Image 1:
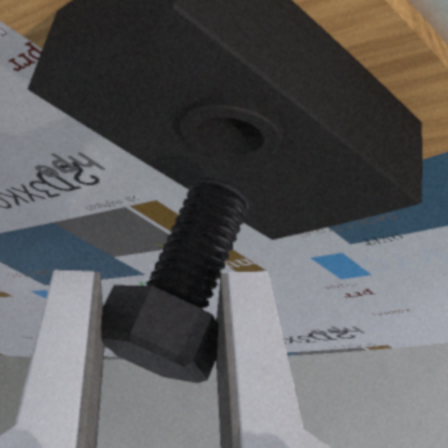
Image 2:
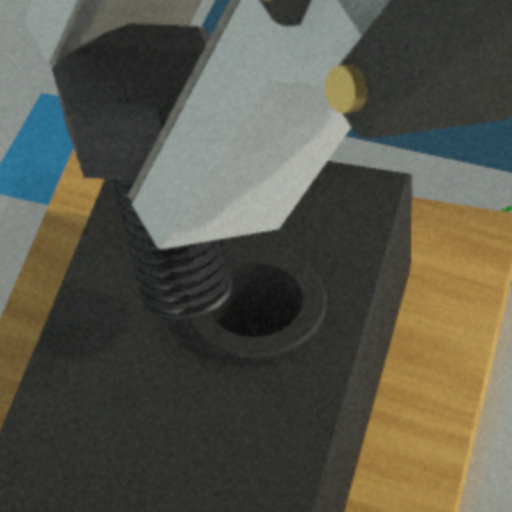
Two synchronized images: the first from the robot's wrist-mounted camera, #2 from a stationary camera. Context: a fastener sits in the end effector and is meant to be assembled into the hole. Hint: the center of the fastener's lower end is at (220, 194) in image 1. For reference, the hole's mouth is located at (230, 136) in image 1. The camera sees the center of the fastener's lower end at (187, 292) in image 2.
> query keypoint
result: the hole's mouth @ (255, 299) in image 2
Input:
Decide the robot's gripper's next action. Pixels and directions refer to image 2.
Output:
Swing the fastener's rear end 5° right and 10° towards the camera, pivoting on its tip. Shift the fastener 8.5 mm right and 3.8 mm away from the camera. Then push it straight in.
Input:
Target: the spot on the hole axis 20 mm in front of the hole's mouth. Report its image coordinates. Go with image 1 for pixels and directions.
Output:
(211, 237)
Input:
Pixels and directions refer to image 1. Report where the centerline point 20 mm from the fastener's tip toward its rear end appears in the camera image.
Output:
(180, 288)
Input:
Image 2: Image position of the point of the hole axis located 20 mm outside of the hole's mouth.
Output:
(247, 194)
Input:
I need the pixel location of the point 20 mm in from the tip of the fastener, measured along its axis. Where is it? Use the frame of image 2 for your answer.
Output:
(159, 164)
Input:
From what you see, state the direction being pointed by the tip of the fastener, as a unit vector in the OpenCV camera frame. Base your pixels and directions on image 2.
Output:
[0.08, 0.74, 0.67]
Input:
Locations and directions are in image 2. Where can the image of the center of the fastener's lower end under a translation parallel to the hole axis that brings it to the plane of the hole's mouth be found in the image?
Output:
(191, 328)
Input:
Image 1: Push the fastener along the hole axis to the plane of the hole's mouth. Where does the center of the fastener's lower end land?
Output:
(226, 161)
